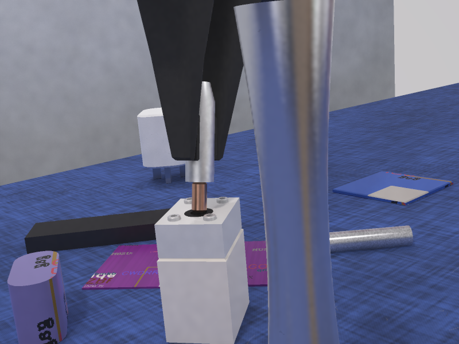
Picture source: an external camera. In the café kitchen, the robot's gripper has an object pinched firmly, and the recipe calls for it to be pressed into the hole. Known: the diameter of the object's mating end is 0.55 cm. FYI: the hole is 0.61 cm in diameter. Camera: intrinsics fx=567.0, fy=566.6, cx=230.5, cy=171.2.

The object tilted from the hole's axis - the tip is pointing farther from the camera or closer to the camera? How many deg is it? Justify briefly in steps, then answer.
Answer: If it were straight, the object would be seen about 73° from end-on
It's seen about 84° from end-on
Its upper end leans 84 - 73 = 11° farther from the camera, so its tip points closer to the camera
So: 11° closer
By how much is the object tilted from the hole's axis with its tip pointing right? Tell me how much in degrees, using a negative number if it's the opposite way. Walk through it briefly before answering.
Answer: Tip at [199, 211]
30 mm back along its center line: [200, 128]
If it were straight, that would be at [191, 130]
The difference has a component of 9.4 px right
At about 2.82 px/mm, that's 9.4 / 2.82 = 3.3 mm
Its upper end leans asin(3.3 / 30) = 6° that way, so its tip points left
So: -6
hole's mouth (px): [198, 212]
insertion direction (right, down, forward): [0.08, 0.97, 0.23]
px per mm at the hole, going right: 2.7
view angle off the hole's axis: 73°
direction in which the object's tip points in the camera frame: [-0.02, 1.00, 0.03]
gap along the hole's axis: 0.6 mm
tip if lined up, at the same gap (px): [198, 210]
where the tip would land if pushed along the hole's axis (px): [199, 213]
